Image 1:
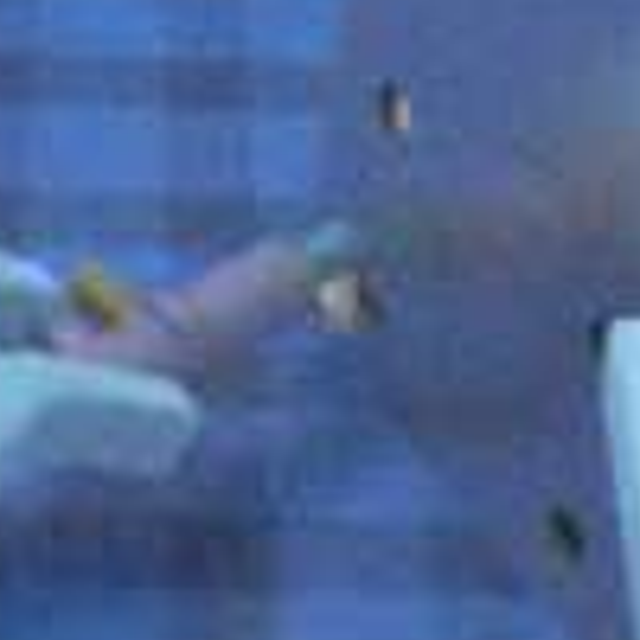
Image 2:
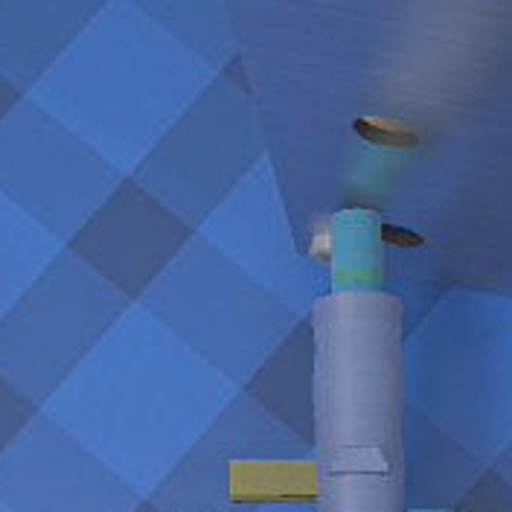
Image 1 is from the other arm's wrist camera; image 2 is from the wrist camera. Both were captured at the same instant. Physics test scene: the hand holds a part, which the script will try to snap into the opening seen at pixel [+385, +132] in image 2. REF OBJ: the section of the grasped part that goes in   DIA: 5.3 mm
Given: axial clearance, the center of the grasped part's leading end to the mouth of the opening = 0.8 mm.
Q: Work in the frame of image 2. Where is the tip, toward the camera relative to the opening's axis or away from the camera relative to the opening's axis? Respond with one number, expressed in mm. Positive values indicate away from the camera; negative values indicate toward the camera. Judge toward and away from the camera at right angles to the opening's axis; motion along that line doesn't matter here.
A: 21.1

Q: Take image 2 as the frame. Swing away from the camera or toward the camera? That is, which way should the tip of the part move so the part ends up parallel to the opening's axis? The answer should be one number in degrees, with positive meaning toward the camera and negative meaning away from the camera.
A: 1

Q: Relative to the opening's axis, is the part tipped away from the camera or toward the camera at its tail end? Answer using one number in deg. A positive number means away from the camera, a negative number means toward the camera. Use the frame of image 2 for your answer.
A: -1

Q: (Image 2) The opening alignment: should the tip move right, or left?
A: right

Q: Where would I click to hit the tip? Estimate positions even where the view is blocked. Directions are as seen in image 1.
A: [350, 243]

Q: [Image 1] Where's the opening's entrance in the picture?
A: [394, 111]

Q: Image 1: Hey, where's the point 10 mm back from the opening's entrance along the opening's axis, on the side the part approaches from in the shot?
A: [310, 134]

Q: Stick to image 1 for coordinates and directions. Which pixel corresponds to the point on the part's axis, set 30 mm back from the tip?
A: [146, 360]

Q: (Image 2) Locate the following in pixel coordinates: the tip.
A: [355, 217]

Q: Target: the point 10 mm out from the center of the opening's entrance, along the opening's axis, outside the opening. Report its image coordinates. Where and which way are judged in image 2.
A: [358, 235]

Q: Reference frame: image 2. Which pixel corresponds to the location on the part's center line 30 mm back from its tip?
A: [359, 500]

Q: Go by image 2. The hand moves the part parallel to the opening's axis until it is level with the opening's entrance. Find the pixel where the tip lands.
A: [357, 210]

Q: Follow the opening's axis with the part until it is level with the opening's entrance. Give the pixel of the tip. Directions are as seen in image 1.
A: [357, 241]

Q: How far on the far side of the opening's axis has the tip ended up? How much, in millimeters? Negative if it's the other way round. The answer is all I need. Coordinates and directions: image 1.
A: 17.1
